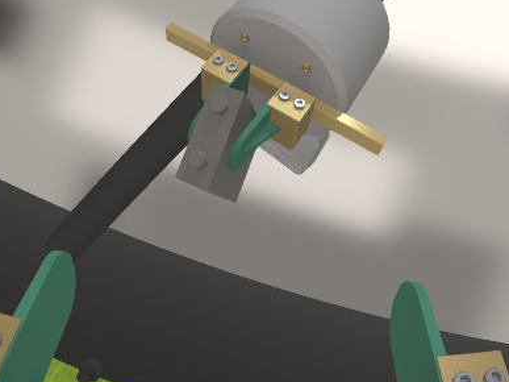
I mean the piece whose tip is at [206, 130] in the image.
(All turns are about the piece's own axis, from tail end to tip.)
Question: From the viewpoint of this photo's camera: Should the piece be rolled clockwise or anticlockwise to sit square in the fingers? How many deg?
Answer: clockwise, 12°

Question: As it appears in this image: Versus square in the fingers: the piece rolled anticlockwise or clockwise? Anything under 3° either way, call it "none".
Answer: anticlockwise

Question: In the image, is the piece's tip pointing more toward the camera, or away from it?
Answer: toward

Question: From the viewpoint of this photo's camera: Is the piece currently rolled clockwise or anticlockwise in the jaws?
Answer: anticlockwise
